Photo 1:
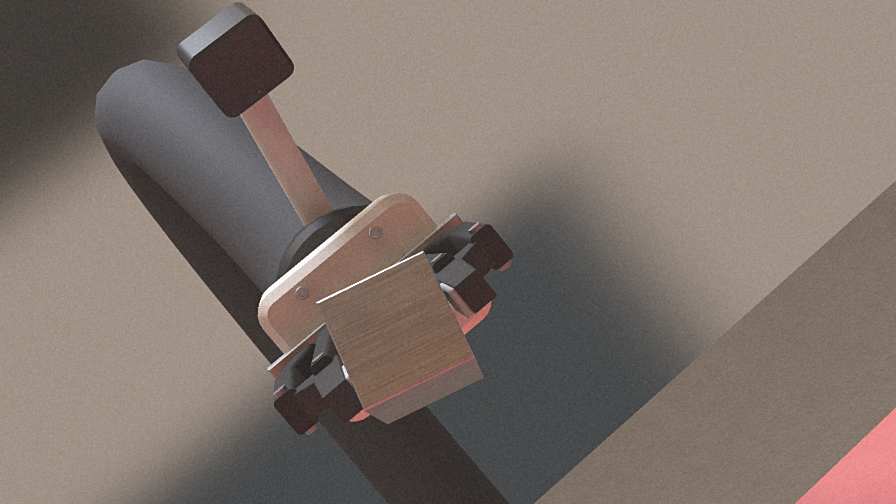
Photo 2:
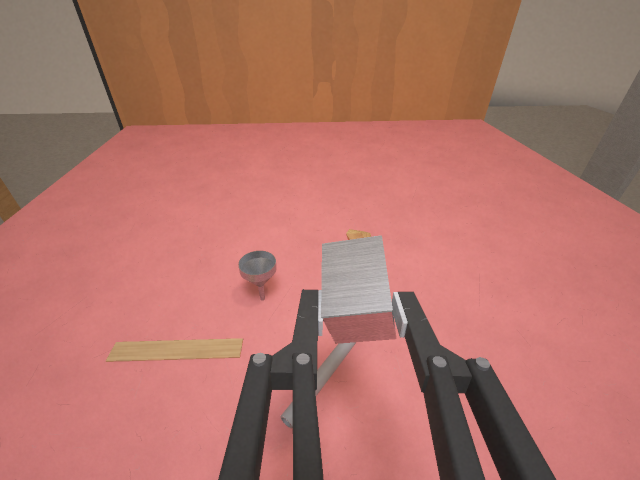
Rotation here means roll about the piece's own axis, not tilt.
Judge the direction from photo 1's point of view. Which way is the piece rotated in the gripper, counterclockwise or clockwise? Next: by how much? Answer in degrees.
clockwise, 15 degrees
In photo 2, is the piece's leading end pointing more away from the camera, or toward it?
away
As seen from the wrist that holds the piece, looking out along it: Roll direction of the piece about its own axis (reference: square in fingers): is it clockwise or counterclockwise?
counterclockwise
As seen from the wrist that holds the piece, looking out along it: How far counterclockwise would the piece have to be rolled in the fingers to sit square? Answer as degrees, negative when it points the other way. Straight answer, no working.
-15
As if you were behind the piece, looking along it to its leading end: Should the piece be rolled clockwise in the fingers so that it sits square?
yes
